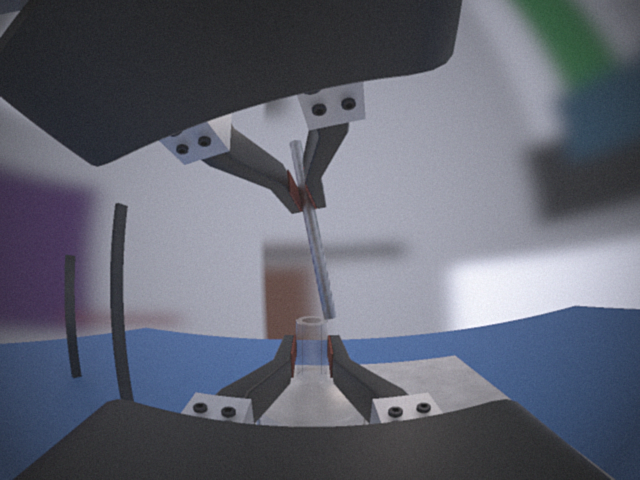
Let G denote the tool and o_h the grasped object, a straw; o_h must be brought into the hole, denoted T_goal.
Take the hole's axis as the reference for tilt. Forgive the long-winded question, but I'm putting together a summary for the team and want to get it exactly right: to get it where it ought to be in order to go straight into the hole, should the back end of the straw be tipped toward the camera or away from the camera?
Toward
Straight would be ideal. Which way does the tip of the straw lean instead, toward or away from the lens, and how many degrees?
Toward the lens, 4°
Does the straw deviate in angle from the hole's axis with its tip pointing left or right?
Right
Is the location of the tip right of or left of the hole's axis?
Right
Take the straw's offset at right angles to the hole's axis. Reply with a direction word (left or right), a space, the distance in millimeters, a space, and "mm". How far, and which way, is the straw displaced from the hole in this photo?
right 9.0 mm
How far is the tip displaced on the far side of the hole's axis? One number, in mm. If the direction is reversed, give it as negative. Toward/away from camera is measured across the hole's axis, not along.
1.4
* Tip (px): (330, 317)
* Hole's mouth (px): (311, 320)
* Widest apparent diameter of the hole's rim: 19 px
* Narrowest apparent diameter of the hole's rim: 6 px
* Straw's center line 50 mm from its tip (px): (310, 218)
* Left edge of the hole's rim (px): (302, 320)
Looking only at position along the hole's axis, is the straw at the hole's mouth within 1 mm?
Yes
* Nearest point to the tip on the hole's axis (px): (311, 318)
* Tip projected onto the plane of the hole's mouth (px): (330, 319)
